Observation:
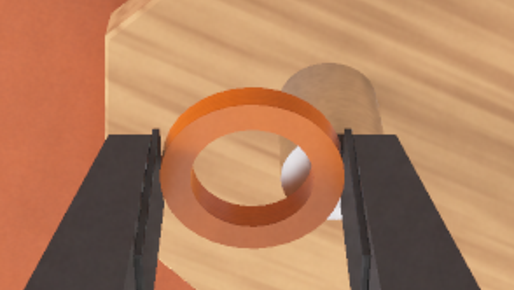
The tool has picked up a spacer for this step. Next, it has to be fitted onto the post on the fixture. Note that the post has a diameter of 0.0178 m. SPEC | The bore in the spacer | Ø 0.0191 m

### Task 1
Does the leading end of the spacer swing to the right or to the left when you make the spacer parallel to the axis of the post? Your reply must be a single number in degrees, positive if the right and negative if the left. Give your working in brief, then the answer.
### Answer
Leading end at (252, 159)
10 mm back along its center line: (252, 204)
If it were straight, that would be at (252, 204)
The difference has a component of 0.0 px to the left
At about 6.72 px/mm, that's 0.0 / 6.72 = 0.0 mm
Its back end leans asin(0.0 / 10) = 0° that way
So: 0

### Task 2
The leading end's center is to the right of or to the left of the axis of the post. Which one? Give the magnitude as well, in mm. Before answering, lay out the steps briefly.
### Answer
Leading end at (252, 159), post at (336, 177)
Gap along the axis ≈ 0.2 mm
Pushed straight on, it lands at (252, 159)
Its miss has a component of 82.6 px to the left
Scale that way ≈ 6.28 px/mm
Offset = 82.6 / 6.28 = 13.2 mm
So: 13.2 mm left

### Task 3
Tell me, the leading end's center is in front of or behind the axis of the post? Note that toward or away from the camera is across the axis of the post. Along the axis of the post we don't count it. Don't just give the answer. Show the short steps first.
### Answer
Leading end at (252, 159), post at (336, 177)
Gap along the axis ≈ 0.2 mm
Pushed straight on, it lands at (252, 159)
Its miss has a component of 23.0 px toward the viewer
Scale that way ≈ 4.91 px/mm
Offset = 23.0 / 4.91 = 4.7 mm
So: In front

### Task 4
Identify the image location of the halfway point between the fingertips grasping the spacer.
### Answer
(252, 167)

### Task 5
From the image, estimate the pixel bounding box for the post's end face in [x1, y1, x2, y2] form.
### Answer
[281, 133, 391, 219]

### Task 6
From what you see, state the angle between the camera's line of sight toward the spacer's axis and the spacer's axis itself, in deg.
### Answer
40

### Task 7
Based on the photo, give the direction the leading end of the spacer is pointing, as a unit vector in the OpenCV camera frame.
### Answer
[0.00, -0.43, 0.90]

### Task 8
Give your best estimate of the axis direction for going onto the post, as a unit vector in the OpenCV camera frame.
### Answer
[0.00, -0.43, 0.90]

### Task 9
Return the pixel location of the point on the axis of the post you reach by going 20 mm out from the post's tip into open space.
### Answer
(347, 275)
